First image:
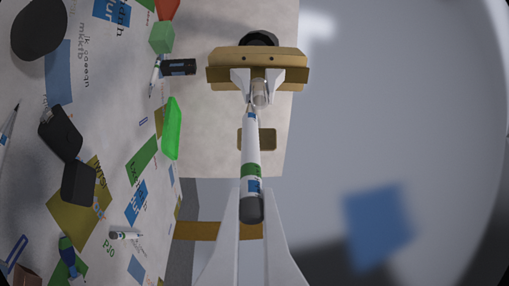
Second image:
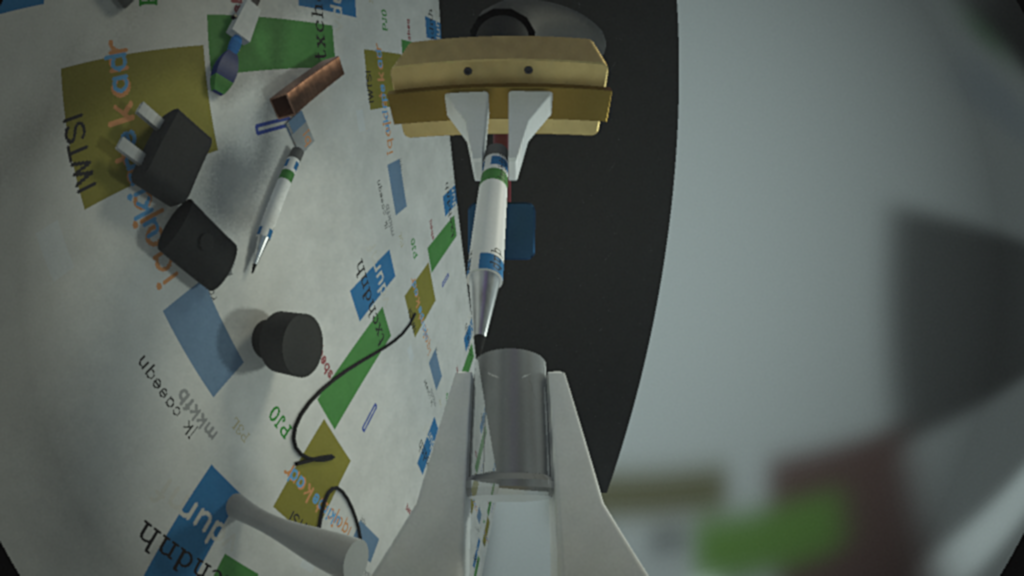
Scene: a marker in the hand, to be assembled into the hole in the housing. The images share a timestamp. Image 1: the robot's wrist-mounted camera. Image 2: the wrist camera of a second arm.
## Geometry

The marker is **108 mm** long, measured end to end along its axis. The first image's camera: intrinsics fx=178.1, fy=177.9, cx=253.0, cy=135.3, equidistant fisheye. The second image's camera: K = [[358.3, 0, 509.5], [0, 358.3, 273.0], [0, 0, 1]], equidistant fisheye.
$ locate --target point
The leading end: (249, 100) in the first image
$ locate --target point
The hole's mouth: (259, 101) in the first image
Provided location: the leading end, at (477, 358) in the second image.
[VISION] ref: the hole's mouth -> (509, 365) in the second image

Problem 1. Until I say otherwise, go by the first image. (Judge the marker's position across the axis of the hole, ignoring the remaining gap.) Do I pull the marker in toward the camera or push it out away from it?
Push it out away from the camera, 3.0 mm.
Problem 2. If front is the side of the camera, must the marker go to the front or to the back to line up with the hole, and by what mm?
To the back, 3.0 mm.
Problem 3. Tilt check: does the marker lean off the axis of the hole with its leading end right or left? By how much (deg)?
Left, 1°
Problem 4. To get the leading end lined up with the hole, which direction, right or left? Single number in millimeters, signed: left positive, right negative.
-8.6
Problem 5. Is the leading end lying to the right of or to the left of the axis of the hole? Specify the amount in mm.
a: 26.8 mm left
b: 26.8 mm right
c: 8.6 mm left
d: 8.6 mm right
c
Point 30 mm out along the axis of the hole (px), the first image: (260, 120)
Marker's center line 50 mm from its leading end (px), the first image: (250, 137)
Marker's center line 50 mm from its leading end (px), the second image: (488, 232)
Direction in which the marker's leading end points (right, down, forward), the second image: [-0.02, 0.75, -0.66]
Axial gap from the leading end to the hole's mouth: 3.5 mm
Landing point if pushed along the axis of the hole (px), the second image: (477, 370)
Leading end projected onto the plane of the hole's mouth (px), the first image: (249, 98)
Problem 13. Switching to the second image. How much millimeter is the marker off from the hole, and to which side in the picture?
8.5 mm to the left
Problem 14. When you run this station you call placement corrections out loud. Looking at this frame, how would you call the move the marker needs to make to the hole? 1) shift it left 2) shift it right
2
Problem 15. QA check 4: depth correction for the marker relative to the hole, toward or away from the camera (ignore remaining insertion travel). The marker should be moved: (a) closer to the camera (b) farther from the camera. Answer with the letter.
a
